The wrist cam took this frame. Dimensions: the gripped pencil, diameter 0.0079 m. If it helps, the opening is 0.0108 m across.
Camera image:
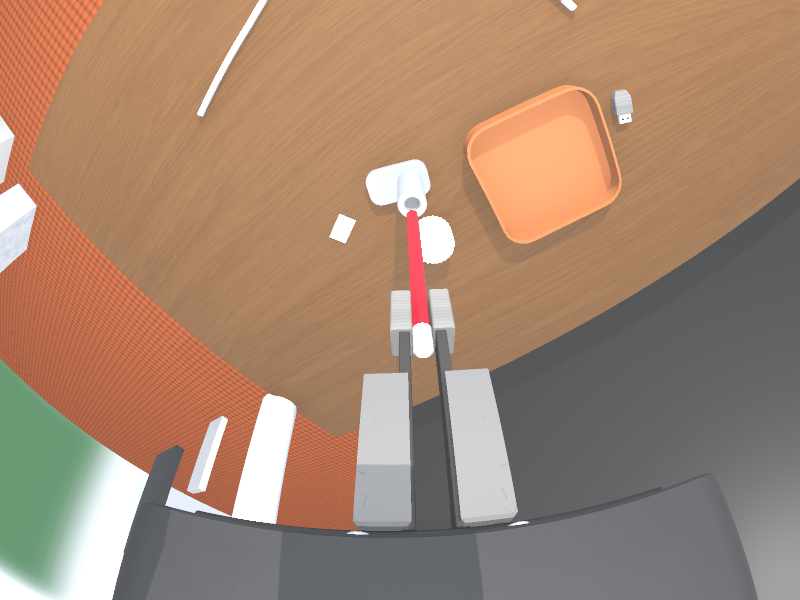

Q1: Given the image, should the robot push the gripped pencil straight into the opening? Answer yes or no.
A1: Yes. It's lined up and straight, so guide it straight in.
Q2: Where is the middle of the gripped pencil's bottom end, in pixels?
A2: (411, 209)
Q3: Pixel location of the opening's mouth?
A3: (412, 205)
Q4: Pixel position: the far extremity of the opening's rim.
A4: (412, 211)
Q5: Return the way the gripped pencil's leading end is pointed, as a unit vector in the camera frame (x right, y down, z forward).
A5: [0.00, -0.60, 0.80]
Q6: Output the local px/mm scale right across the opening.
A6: 1.4
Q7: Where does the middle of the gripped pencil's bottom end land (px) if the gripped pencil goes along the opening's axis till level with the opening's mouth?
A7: (411, 204)
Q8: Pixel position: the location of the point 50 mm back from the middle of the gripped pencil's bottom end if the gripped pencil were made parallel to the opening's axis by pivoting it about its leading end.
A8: (414, 242)
